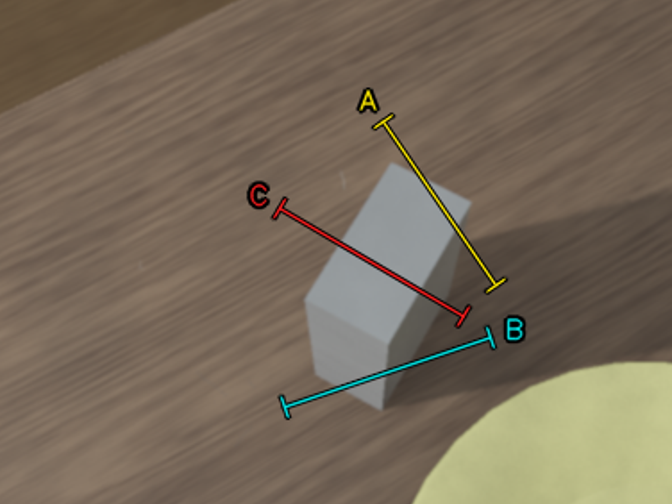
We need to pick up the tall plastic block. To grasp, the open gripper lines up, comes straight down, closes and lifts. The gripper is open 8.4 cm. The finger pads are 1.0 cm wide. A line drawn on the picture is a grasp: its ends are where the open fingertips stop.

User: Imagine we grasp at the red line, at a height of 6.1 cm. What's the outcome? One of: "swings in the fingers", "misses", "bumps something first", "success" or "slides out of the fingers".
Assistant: success
